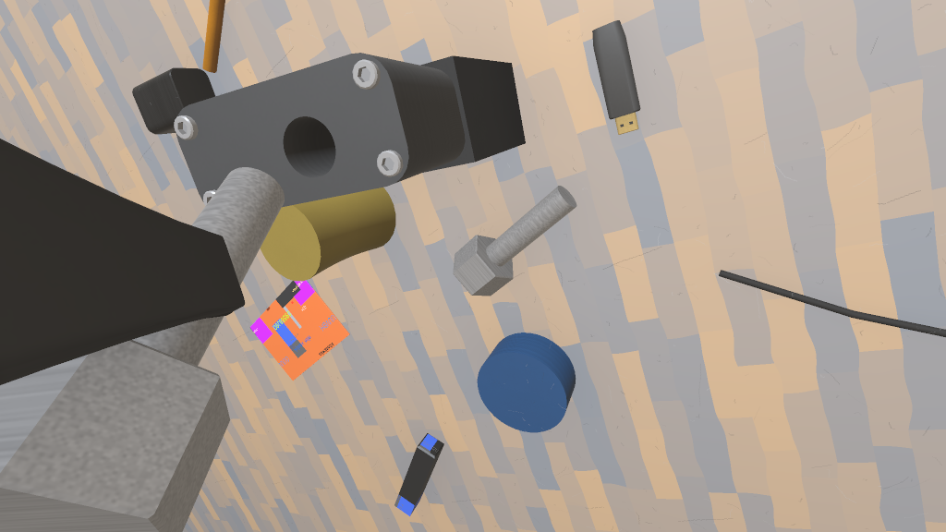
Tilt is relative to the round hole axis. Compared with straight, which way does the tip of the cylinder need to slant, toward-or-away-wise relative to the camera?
Toward the camera
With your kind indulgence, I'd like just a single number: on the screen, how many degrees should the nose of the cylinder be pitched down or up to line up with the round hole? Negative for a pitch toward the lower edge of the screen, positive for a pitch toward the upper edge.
-27.6°
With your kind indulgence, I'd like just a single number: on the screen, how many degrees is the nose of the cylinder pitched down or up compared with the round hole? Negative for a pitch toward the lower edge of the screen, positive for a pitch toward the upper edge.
+27.6°
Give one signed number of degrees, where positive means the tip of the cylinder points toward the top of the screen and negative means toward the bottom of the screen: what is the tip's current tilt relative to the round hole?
27.6
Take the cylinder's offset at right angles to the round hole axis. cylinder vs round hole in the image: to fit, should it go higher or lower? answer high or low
high
